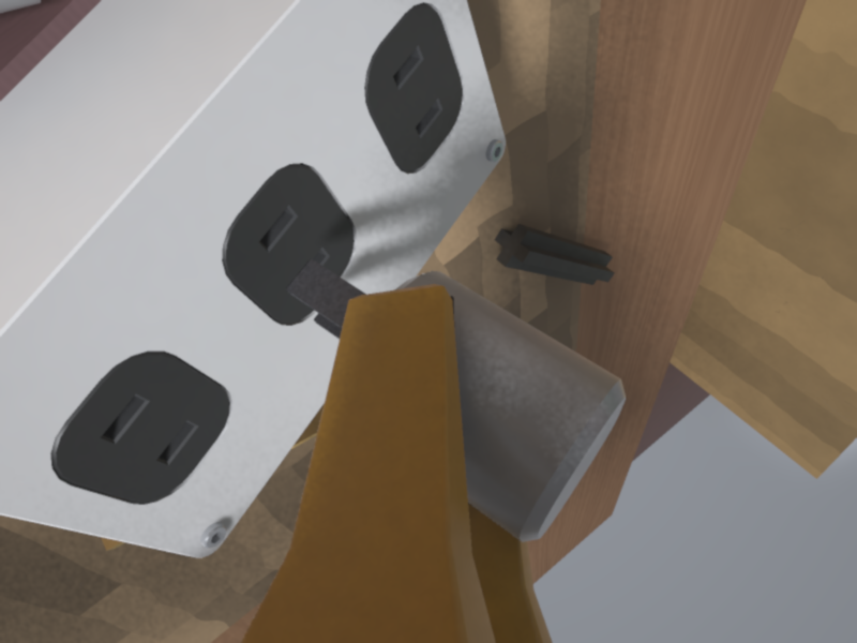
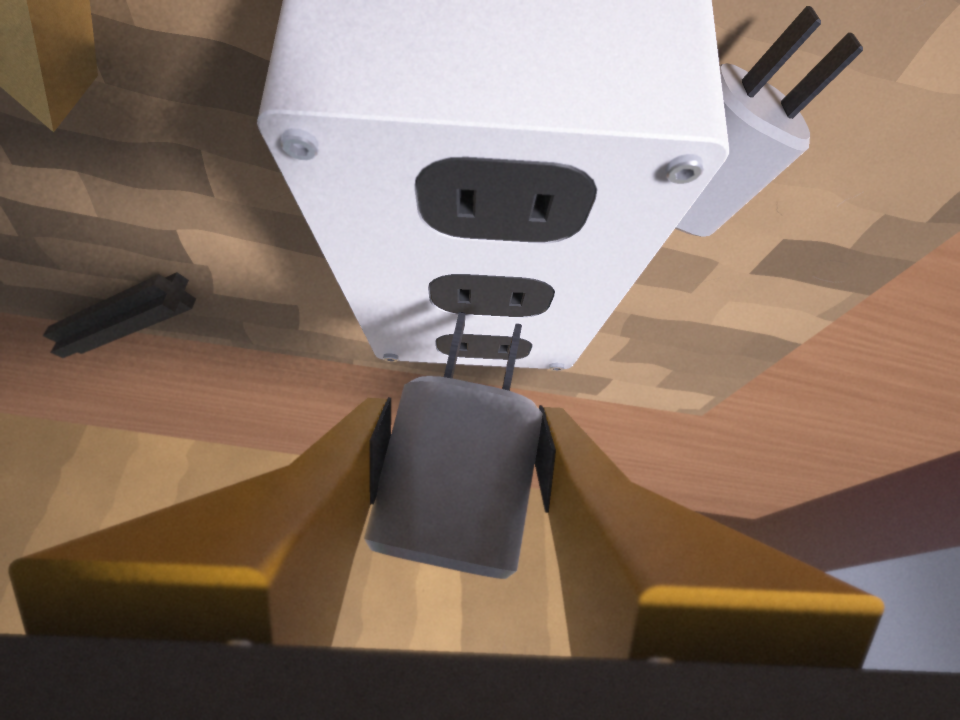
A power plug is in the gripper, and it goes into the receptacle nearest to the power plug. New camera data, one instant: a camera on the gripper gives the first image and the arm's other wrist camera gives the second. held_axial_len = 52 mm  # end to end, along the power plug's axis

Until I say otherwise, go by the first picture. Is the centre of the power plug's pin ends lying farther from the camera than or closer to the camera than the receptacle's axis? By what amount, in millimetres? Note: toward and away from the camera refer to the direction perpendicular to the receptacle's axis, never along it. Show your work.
The first picture: tip at (312, 291), receptacle at (296, 249)
The second picture: tip at (489, 322), receptacle at (490, 297)
Let g be the gap along the axis, d the offset away from the first picture's camera, and s the offset downward in the first picture
s ≈ 5.0 mm
In the first picture it looks 5.4 mm out along the axis: 0.74 g + 0.67 d - 0.02 s = 5.4
In the second picture it looks 0.1 mm across the axis (right is positive): -0.98 d - 0.19 s = 0.1
Solving: g = 8.4 mm, d = -1.1 mm
So: closer, 1.1 mm
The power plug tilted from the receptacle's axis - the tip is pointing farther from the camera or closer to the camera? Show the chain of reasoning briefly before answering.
If it were straight, the power plug would be seen about 51° from end-on
It's seen about 59° from end-on
Its tail end leans 59 - 51 = 8° farther from the camera, so its tip points closer to the camera
So: closer
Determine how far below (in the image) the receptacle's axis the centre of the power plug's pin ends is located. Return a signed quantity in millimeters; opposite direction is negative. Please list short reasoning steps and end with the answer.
Tip at (312, 291), receptacle at (296, 249)
Gap along the axis ≈ 8.4 mm
Pushed straight in, it lands at (278, 273)
Its miss has a component of 29.0 px down in the image
Scale that way ≈ 5.76 px/mm
Offset = 29.0 / 5.76 = 5.0 mm
So: 5.0
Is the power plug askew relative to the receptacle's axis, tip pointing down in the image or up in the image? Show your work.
Tip at (312, 291)
50 mm back along its center line: (571, 464)
If it were straight, that would be at (577, 439)
The difference has a component of 26.6 px down in the image
At about 7.42 px/mm, that's 26.6 / 7.42 = 3.6 mm
Its tail end leans asin(3.6 / 50) = 4° that way, so its tip points up in the image
So: up
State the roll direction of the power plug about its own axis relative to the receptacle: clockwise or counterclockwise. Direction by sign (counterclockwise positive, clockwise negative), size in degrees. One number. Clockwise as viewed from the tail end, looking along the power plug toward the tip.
0
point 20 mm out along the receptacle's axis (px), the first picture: (381, 293)
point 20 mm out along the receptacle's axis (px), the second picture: (487, 378)
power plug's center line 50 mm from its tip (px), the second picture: (440, 555)
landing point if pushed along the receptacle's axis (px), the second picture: (491, 288)
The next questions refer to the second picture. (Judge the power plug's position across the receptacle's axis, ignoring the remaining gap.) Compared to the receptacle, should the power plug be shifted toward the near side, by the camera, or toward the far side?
Toward the far side, 5.2 mm.
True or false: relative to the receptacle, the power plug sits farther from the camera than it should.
False
